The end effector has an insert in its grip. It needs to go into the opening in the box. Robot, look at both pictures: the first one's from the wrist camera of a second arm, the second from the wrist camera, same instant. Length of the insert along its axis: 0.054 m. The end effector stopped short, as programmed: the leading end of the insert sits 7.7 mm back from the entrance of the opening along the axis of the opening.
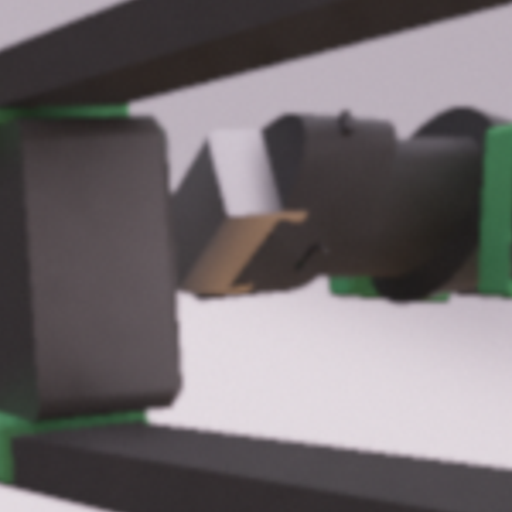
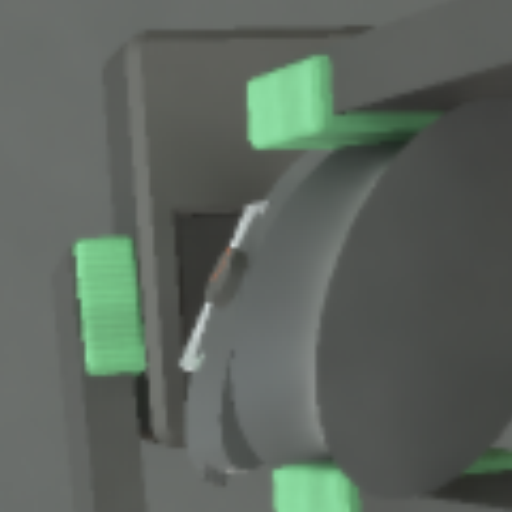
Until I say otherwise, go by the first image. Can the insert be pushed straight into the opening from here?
No. Roll the insert 28 deg counterclockwise, as seen from its back end. Then slide it straight in.
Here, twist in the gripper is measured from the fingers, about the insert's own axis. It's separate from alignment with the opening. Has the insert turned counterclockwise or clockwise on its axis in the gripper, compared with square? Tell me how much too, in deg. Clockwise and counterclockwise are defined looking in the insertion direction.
Clockwise, 28 deg
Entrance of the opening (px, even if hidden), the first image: [128, 226]
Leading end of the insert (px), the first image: [191, 215]
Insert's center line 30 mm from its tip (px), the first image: [427, 209]
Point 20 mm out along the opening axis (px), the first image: [291, 217]
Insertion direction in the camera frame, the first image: [-0.96, 0.06, -0.27]
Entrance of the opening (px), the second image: [246, 307]
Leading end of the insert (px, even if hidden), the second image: [256, 306]
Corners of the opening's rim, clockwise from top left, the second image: [180, 214], [298, 208], [311, 397], [193, 407]
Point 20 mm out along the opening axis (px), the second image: [295, 303]
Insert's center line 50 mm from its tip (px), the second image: [431, 297]
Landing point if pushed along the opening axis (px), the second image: [239, 307]
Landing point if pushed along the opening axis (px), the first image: [127, 218]
